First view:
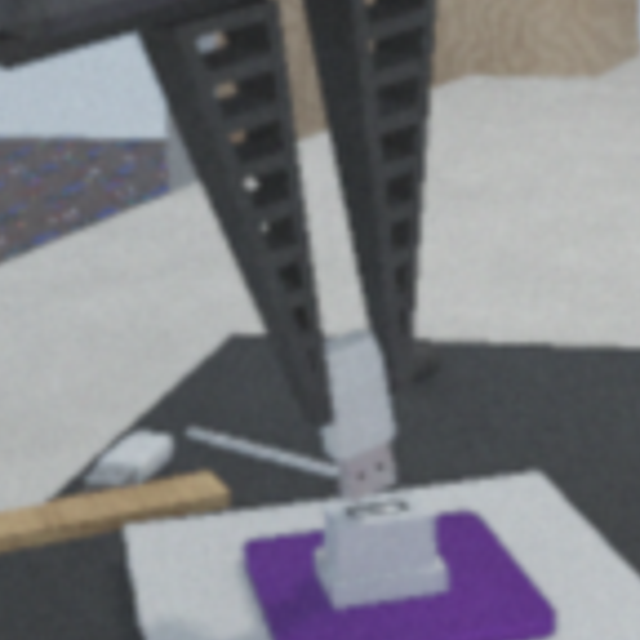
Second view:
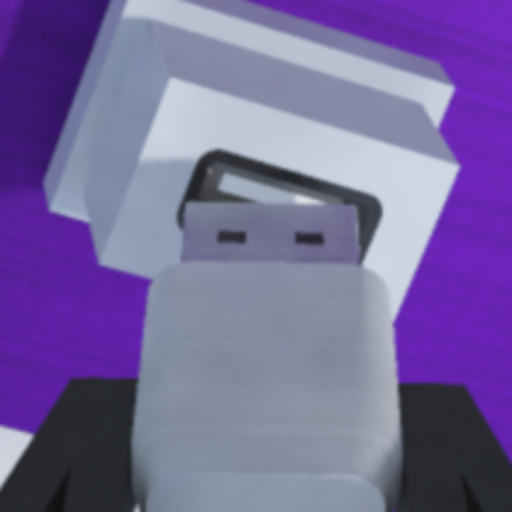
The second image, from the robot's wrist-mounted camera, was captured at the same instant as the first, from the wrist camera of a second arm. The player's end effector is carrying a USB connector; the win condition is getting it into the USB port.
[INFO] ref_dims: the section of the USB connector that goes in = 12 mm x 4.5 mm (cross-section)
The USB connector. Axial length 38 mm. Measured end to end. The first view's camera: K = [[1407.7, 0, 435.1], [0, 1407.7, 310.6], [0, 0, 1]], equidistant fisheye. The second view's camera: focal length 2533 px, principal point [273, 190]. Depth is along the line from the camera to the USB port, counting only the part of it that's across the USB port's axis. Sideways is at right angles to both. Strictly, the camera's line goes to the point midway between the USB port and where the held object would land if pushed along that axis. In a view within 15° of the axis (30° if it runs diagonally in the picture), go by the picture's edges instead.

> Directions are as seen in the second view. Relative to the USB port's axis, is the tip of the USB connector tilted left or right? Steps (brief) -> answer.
Tip at [270, 230]
30 mm back along its center line: [266, 453]
If it were straight, that would be at [350, 430]
The difference has a component of 86.4 px left
At about 16.81 px/mm, that's 86.4 / 16.81 = 5.1 mm
Its rear end leans asin(5.1 / 30) = 10° that way, so its tip points right
=> Right
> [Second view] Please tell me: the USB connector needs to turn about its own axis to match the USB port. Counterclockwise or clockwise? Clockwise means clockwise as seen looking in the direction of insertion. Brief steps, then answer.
Across its tip, its midline runs from [185, 228] to [356, 232]
Matched to the USB port, that would run from [190, 202] to [349, 258]
So it's rolled about 20° counterclockwise
=> Clockwise
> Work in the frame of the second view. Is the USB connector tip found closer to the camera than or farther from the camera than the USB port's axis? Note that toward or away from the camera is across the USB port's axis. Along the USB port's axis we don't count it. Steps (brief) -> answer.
The second view: tip at [270, 230], USB port at [280, 214]
The first view: tip at [368, 489], USB port at [377, 508]
Let g be the gap along the axis, d the offset away from the second view's camera, and s the offset to the right in the second view
s ≈ -1.0 mm
In the second view it looks 0.8 mm out along the axis: 0.42 g + 0.91 d + 0.01 s = 0.8
In the first view it looks 4.4 mm out along the axis: 0.91 g - 0.24 d + 0.33 s = 4.4
Solving: g = 4.8 mm, d = -1.3 mm
=> Closer
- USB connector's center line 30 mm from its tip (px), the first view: [348, 372]
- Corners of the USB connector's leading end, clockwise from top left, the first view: [341, 496], [384, 476], [395, 482], [352, 503]
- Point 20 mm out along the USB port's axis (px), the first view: [374, 427]
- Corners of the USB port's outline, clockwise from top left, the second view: [212, 160], [371, 207], [346, 268], [187, 221]
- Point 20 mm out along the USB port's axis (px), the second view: [330, 335]
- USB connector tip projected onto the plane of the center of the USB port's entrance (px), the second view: [260, 203]
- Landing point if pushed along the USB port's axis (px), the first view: [369, 509]
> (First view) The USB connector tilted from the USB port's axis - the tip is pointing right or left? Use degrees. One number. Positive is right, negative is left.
7
